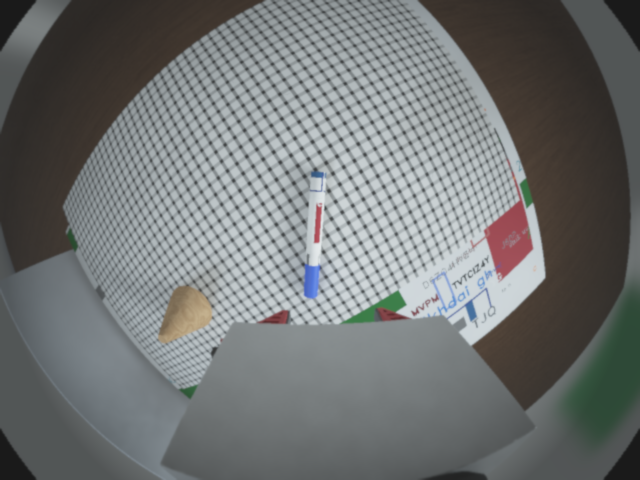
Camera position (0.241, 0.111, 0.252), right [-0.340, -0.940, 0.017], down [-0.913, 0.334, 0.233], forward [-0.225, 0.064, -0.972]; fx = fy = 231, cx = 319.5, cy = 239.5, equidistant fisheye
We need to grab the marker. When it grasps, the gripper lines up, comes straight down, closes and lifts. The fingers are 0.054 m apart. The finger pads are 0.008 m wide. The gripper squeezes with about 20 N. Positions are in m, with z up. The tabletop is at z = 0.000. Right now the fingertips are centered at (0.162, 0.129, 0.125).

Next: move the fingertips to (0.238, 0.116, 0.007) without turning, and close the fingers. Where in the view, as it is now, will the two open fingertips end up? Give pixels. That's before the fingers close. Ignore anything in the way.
(287, 190) and (338, 189)

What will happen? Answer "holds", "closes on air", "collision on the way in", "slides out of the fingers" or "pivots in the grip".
holds

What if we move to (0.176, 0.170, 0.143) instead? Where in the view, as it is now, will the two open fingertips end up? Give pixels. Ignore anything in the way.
(217, 328) and (305, 333)

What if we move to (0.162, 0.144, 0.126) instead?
(269, 321) and (352, 321)

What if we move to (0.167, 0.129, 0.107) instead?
(290, 295) and (366, 294)

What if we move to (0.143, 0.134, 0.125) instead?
(295, 339) and (373, 337)
